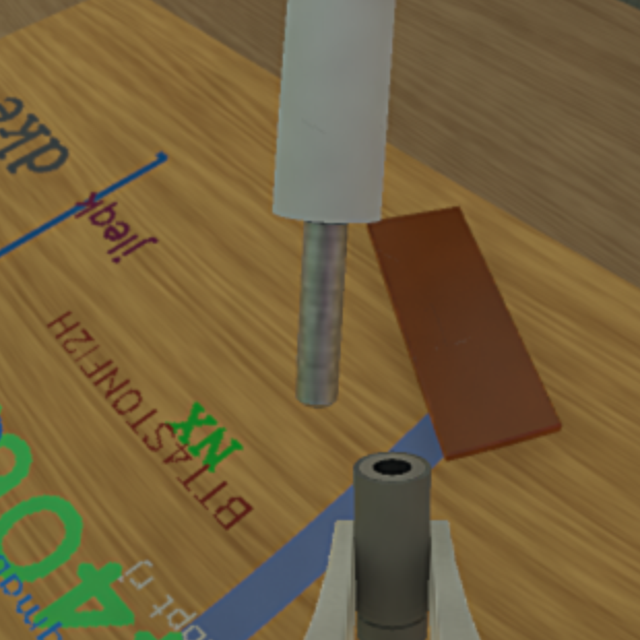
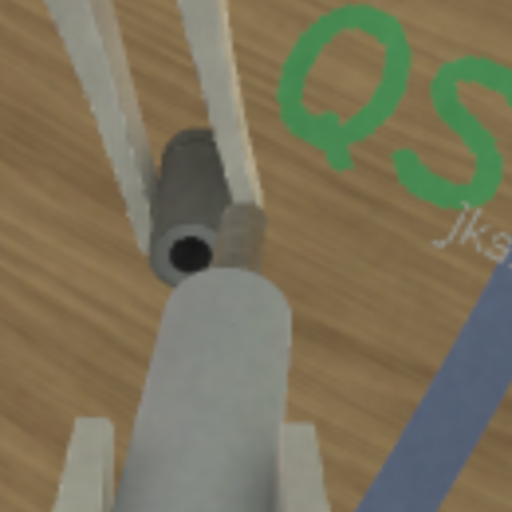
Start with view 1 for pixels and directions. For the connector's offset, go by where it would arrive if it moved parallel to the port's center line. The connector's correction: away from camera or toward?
Away from the camera.
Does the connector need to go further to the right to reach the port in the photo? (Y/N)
Y
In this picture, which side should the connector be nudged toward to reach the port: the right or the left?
It should be nudged toward the right.
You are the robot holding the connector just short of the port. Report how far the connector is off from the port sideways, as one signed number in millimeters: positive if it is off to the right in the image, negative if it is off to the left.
-7.4 mm
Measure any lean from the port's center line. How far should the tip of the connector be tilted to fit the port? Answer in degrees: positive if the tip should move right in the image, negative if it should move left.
+4°
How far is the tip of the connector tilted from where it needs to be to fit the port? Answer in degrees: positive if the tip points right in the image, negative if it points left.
-4°
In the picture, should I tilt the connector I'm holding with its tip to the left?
No
